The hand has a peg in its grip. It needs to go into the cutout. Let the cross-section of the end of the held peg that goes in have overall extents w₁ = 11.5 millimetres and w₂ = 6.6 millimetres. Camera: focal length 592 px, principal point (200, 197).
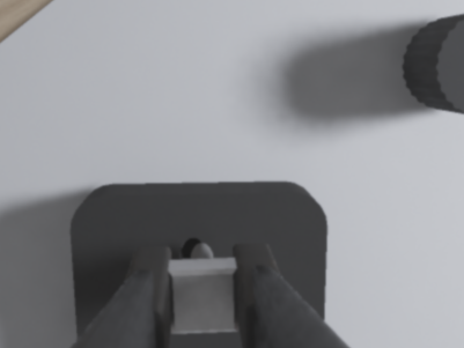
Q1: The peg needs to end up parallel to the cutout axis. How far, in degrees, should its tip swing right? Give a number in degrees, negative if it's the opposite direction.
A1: 0
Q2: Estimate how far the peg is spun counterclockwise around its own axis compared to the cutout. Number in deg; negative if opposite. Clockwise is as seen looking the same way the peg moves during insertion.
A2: +1
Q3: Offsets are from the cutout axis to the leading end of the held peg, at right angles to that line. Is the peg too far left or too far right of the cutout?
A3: right
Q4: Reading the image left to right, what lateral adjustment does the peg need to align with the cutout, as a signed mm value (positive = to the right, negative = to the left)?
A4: -2.6 mm
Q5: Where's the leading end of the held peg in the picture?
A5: (202, 262)
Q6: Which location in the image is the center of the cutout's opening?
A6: (193, 258)
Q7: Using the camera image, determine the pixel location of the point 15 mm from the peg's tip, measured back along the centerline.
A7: (202, 281)
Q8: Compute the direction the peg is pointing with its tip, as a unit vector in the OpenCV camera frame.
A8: [-0.01, -0.22, 0.98]
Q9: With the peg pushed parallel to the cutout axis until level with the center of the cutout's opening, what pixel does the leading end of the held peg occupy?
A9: (201, 257)
